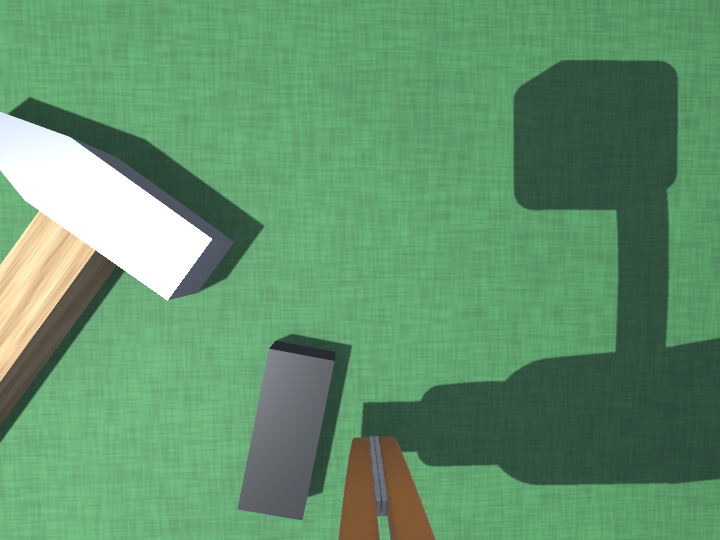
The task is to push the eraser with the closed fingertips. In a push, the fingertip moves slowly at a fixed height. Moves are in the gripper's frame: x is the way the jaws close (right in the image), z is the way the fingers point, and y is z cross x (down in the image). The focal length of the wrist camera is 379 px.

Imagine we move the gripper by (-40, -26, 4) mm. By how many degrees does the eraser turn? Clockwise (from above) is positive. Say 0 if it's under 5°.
-48

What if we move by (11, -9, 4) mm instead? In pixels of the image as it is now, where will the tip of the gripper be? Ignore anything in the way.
(403, 413)

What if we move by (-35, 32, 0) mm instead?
(278, 523)
